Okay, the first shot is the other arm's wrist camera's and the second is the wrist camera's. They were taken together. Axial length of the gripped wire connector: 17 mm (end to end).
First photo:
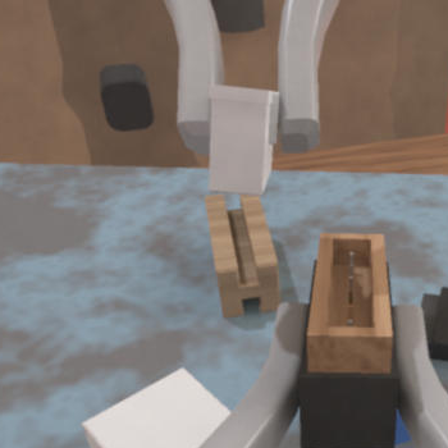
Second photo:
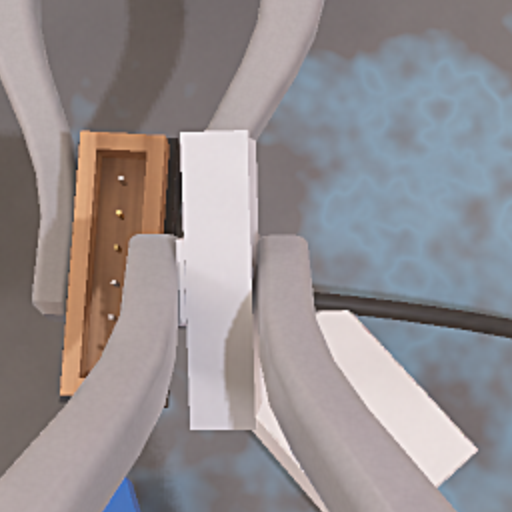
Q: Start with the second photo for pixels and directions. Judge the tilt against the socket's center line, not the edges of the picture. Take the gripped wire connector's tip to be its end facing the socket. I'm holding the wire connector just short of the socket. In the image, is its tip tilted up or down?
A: Up
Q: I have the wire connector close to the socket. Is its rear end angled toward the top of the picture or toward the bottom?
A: Bottom
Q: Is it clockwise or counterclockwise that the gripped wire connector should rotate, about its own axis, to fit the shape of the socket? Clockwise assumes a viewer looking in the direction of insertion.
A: Clockwise
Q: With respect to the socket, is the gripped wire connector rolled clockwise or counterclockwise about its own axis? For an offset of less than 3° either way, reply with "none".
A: Counterclockwise
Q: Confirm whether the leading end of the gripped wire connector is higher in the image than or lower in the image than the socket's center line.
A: Lower
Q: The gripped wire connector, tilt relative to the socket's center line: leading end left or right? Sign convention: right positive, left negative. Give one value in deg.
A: +5
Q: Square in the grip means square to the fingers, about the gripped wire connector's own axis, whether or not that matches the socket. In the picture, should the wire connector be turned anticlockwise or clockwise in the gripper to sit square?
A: clockwise
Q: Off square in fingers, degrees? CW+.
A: -2°
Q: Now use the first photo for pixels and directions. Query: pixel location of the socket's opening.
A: (351, 277)
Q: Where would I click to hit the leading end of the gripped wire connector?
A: (244, 180)
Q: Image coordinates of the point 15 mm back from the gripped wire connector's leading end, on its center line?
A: (248, 98)
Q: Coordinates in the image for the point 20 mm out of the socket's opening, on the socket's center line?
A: (353, 181)
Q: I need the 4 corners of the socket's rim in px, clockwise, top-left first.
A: (332, 238), (371, 239), (375, 327), (325, 326)
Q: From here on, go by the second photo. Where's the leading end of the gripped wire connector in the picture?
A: (231, 271)
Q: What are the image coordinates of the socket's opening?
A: (113, 263)
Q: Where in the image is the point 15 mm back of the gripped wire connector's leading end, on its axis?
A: (219, 281)
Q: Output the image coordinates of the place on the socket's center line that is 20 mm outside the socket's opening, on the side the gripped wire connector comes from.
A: (95, 246)
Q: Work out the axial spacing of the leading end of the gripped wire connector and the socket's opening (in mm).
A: 18.9 mm
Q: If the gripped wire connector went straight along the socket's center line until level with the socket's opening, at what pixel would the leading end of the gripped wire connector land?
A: (234, 285)
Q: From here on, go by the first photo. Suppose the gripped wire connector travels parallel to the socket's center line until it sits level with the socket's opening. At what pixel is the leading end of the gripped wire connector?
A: (250, 269)
